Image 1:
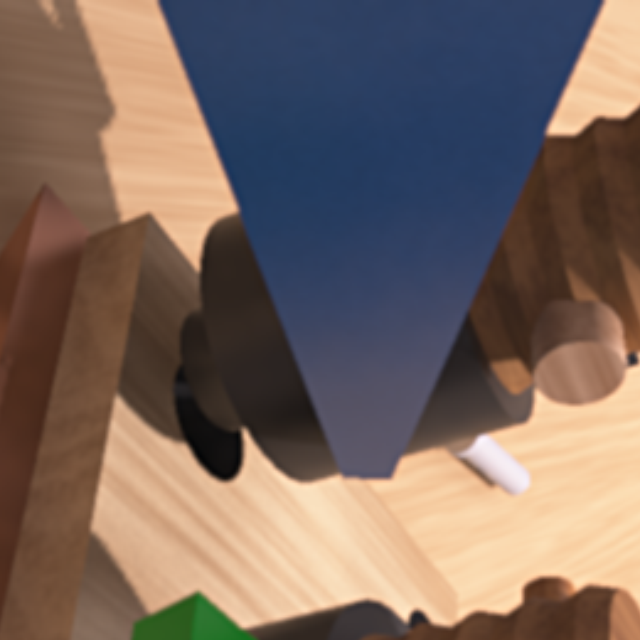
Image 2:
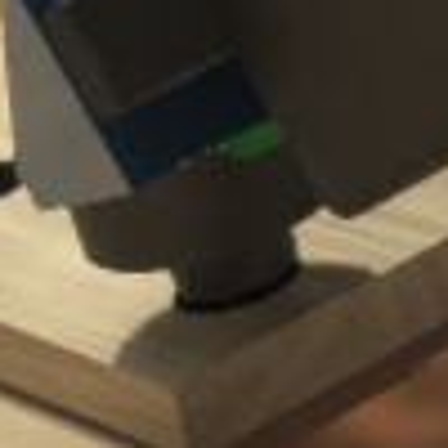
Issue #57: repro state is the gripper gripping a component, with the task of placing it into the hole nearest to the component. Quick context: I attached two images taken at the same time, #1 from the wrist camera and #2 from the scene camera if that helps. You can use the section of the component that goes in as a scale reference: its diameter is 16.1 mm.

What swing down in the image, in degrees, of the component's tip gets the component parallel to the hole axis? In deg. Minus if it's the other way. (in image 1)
1

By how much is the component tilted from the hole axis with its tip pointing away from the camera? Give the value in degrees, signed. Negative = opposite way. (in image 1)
-1

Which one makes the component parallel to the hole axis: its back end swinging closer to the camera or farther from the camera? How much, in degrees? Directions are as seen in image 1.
1° closer

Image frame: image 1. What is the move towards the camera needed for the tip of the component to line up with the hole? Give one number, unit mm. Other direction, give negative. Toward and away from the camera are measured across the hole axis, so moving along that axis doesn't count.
-2

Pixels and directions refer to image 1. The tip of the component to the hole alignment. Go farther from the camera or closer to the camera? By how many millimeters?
2 mm farther
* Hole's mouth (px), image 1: (210, 420)
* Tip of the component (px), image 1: (212, 371)
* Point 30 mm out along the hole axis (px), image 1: (414, 355)
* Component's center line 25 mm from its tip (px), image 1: (388, 315)
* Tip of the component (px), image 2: (238, 271)
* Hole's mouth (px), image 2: (237, 282)
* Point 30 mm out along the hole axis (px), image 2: (171, 68)
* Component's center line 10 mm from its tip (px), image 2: (214, 200)
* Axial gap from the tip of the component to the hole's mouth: 4 mm
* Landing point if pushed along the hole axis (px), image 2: (247, 299)
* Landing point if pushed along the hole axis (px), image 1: (187, 380)
